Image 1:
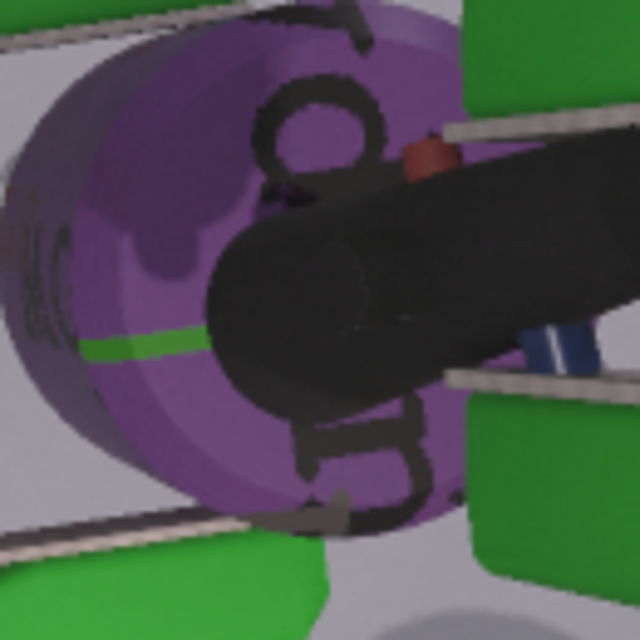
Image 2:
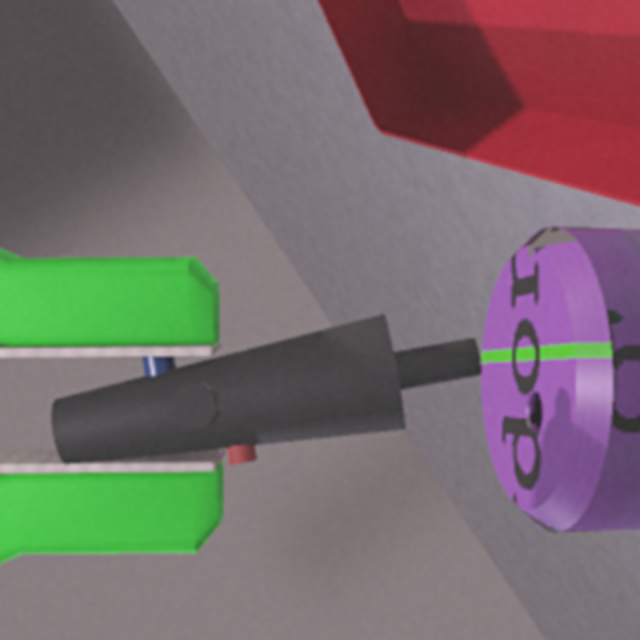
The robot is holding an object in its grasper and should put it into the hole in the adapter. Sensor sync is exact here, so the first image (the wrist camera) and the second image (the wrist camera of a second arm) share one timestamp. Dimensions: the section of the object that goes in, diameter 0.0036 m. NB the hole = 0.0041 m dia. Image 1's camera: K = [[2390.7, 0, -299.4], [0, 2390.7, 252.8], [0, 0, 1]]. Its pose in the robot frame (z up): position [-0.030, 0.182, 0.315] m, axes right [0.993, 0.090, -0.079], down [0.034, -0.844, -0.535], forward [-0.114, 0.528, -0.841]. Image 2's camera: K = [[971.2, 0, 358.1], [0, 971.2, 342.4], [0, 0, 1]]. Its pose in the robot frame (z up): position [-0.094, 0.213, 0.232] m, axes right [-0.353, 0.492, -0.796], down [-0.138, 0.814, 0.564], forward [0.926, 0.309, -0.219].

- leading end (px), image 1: (241,338)
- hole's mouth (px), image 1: (289,221)
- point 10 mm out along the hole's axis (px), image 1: (346,224)
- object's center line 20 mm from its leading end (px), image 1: (429,276)
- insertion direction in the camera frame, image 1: [-0.05, -0.03, 1.00]
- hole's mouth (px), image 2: (534,411)
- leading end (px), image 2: (477,356)
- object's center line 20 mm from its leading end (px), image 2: (261,395)
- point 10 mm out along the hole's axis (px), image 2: (436,412)
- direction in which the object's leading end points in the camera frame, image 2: [0.98, -0.18, 0.02]
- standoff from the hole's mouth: 7.7 mm
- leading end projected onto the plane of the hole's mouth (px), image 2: (556,356)
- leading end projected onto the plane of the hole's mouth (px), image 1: (203,329)
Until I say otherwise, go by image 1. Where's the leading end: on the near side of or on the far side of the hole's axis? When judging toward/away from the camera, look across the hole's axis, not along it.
near side
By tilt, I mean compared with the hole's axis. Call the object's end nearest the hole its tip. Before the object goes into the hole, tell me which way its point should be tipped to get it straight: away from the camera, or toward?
Away
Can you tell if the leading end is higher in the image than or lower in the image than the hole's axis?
lower
